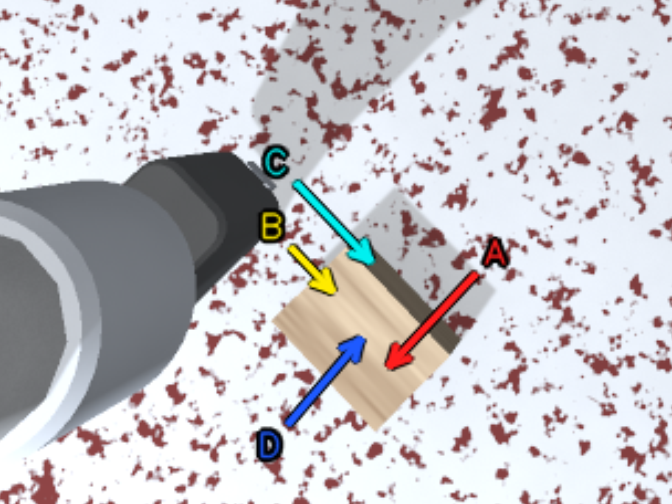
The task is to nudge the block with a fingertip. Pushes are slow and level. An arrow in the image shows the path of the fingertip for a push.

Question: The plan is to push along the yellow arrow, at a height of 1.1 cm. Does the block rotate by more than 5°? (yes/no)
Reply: no
